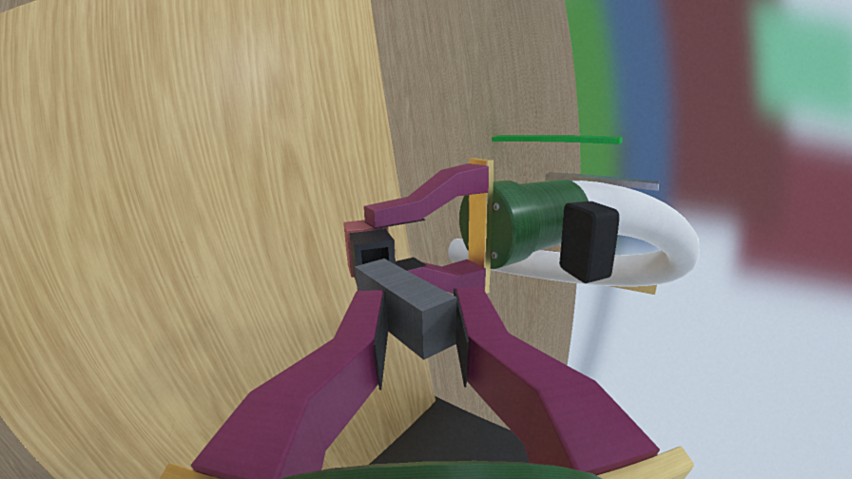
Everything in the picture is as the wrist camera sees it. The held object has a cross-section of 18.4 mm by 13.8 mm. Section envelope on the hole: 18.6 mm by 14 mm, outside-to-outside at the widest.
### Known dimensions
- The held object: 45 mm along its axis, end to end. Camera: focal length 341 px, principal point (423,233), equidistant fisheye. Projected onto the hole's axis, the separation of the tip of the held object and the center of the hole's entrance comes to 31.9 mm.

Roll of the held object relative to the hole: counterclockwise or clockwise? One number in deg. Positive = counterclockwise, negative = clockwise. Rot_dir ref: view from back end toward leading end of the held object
0

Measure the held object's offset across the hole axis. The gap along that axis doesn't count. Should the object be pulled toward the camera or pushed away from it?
pushed

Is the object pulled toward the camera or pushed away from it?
pulled

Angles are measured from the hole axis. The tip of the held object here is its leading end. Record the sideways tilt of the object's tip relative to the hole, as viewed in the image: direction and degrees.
Left, 18°

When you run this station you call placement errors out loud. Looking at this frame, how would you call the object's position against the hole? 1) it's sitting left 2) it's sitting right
1

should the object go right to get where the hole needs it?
yes

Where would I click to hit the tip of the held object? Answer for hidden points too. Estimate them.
(371,282)

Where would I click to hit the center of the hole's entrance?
(376,265)

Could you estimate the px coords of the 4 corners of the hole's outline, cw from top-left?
(360,250), (388,246), (390,280), (364,284)

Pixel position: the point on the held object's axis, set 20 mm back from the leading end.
(397,300)

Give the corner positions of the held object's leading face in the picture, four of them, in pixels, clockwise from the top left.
(354,266), (384,258), (387,297), (359,307)

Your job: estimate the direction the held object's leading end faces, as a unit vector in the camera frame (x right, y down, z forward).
[-0.60, -0.22, 0.77]

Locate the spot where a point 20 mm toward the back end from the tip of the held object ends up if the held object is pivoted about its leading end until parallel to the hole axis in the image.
(380,305)

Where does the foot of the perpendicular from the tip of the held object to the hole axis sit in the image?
(389,292)

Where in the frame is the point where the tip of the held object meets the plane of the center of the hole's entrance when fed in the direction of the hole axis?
(361,257)
